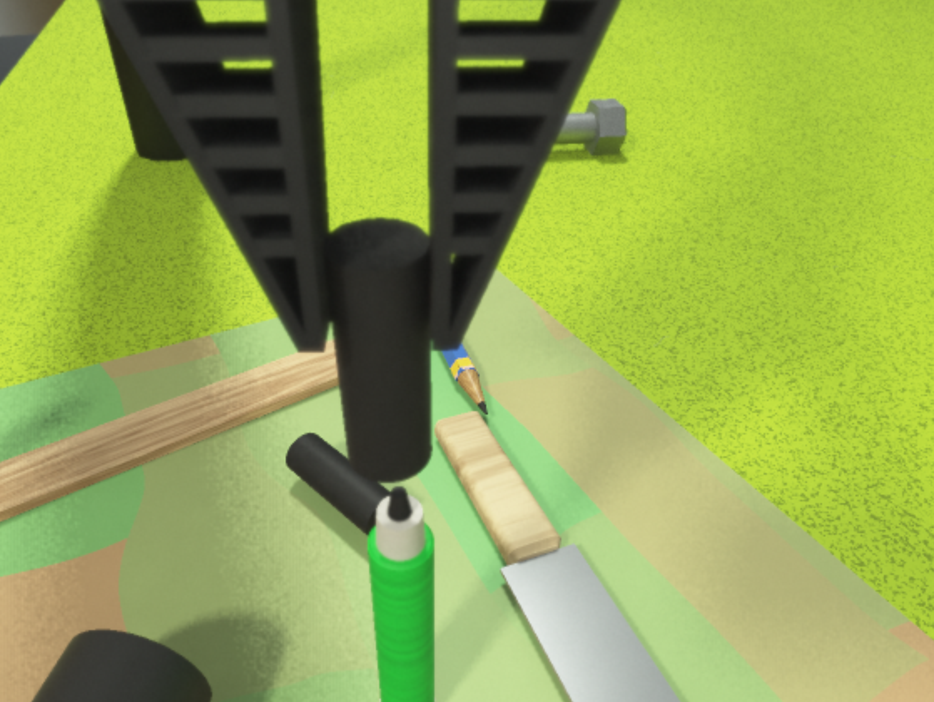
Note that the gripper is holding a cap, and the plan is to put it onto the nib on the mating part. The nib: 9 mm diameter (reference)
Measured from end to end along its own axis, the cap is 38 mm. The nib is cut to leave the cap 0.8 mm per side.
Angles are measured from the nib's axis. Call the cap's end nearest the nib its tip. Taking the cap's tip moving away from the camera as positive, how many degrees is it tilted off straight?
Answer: 1.9°

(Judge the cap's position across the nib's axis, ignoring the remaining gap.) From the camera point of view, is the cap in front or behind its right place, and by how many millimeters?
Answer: In front, 1.1 mm

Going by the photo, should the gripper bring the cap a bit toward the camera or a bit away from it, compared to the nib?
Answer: A bit away from the camera, 1.1 mm.

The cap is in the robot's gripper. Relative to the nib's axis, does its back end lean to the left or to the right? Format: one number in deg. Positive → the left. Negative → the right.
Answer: +0.7
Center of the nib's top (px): (398, 492)
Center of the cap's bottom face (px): (390, 451)
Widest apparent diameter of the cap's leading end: 85 px
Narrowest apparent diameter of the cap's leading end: 62 px
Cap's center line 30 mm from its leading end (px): (379, 295)
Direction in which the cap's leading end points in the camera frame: [0.02, 0.80, 0.60]
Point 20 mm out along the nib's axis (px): (395, 402)

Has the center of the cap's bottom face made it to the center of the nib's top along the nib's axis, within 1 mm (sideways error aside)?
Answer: No
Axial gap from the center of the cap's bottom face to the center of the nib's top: 10.8 mm
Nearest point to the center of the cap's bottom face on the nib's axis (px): (396, 446)
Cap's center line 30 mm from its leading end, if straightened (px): (381, 291)
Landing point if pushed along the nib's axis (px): (392, 497)
